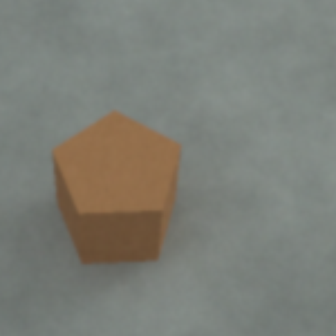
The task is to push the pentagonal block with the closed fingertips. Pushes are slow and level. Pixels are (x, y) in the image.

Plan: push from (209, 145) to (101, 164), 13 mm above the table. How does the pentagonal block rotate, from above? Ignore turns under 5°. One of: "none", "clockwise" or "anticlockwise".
anticlockwise
